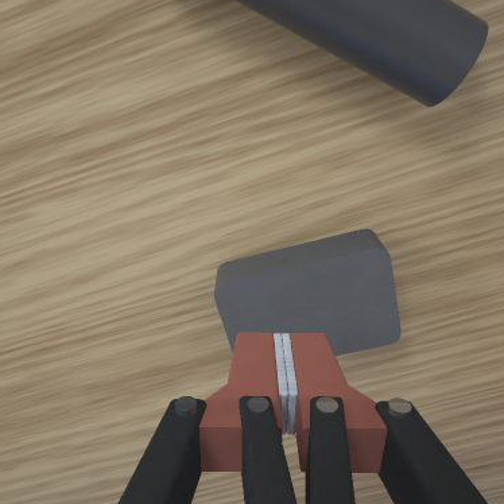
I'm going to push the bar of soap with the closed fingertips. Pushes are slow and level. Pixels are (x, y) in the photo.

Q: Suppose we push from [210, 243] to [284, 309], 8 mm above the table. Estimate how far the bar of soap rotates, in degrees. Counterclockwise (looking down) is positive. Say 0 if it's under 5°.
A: 21
